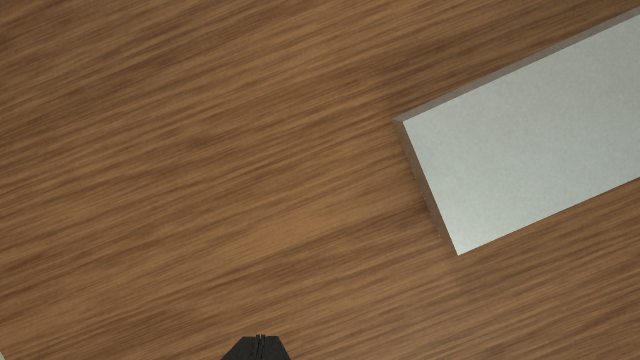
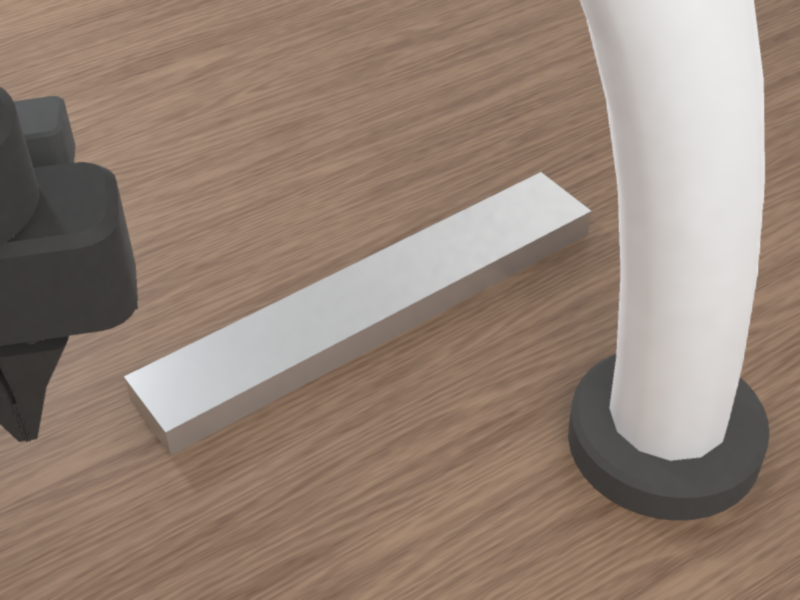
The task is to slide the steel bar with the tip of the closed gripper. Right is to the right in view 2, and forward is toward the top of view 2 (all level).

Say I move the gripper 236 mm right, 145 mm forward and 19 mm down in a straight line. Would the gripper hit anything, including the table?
No
